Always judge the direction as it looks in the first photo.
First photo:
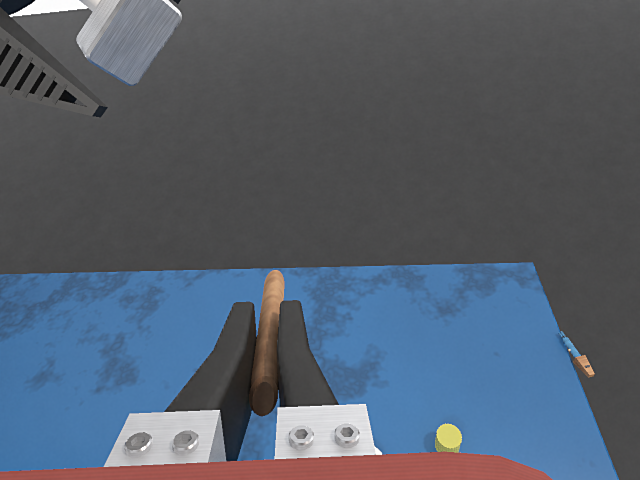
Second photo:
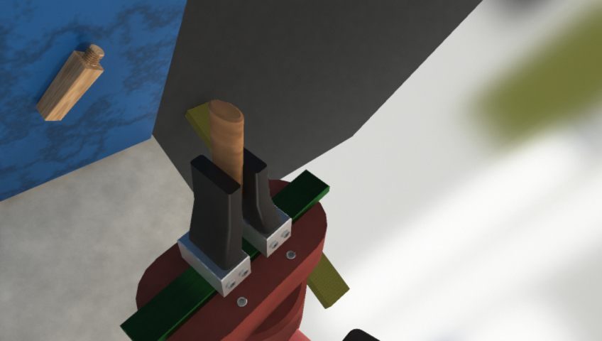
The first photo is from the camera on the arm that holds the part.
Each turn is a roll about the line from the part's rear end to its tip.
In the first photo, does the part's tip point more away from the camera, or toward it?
away
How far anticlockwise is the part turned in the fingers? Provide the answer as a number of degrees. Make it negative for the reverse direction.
-8.4
